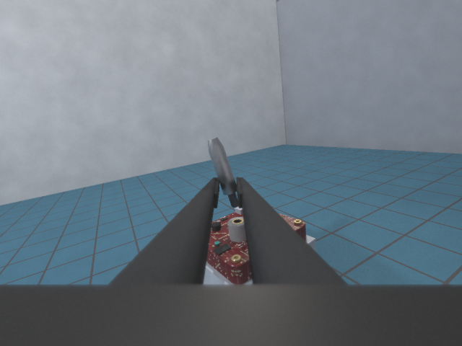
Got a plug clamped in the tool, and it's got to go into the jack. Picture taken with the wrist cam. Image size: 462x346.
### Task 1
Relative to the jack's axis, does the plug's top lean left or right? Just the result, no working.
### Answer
Left
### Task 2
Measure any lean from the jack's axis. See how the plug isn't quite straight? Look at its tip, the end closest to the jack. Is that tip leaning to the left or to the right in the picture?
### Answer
Right
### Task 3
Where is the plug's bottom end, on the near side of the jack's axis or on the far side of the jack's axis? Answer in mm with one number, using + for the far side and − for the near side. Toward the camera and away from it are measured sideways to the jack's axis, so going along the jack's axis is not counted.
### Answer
0.0
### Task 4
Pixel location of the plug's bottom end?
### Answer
(235, 206)
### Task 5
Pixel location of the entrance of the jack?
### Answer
(237, 221)
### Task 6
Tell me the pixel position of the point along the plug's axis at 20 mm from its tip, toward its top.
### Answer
(226, 179)
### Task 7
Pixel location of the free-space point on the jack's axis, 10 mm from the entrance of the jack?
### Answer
(235, 207)
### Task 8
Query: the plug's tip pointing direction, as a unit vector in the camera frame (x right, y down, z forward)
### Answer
[0.31, 0.93, 0.20]
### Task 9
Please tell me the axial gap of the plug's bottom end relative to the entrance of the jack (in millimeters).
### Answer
11.2
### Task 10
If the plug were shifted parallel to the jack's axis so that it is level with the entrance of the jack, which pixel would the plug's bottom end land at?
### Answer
(237, 221)
